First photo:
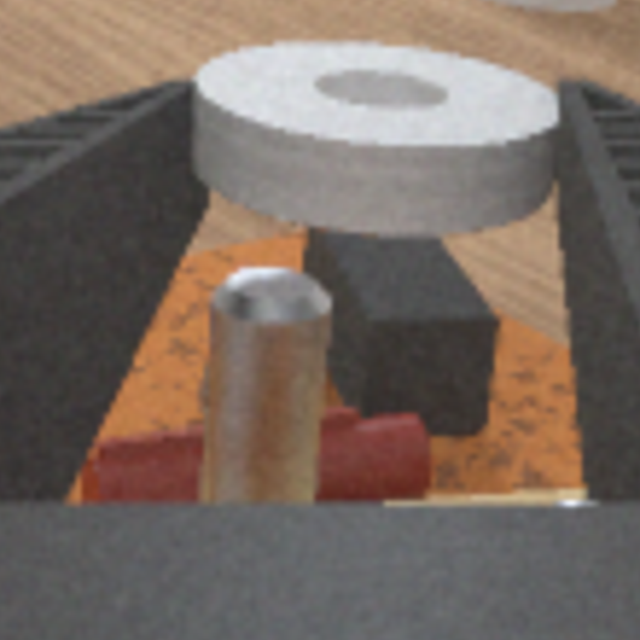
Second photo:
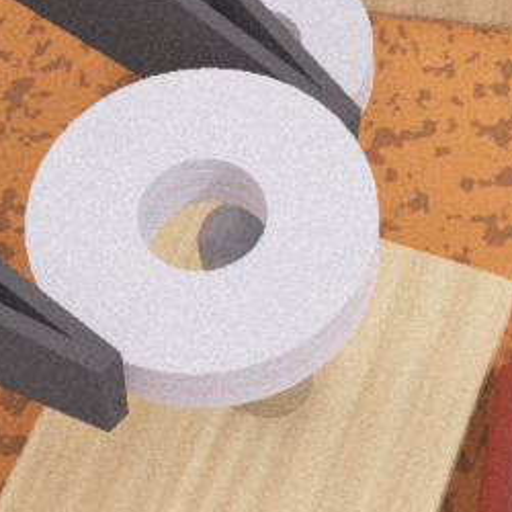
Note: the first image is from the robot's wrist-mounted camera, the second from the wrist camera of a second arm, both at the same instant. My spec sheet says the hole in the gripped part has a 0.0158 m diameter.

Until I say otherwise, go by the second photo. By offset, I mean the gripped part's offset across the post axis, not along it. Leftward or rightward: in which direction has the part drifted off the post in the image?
Leftward
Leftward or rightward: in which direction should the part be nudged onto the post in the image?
Rightward
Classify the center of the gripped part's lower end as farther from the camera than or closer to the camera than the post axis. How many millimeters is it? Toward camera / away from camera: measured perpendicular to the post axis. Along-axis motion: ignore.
closer, 10 mm
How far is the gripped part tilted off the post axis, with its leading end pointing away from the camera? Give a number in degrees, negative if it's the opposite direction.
0
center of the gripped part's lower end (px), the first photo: (374, 171)
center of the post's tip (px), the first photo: (272, 283)
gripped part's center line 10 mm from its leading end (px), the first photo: (381, 90)
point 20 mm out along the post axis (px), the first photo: (283, 121)
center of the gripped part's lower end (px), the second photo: (211, 255)
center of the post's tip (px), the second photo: (246, 232)
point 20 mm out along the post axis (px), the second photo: (232, 152)
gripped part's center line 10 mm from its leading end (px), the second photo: (202, 214)
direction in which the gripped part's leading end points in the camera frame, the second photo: [-0.02, 0.40, 0.92]
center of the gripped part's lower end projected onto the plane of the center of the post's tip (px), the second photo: (222, 305)
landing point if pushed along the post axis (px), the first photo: (365, 277)
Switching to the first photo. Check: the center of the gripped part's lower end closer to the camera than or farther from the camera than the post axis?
farther
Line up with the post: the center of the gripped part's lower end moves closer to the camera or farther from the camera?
closer
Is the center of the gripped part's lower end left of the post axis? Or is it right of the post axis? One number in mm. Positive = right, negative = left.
11
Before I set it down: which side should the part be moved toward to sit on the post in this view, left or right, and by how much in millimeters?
Left, 11 millimeters
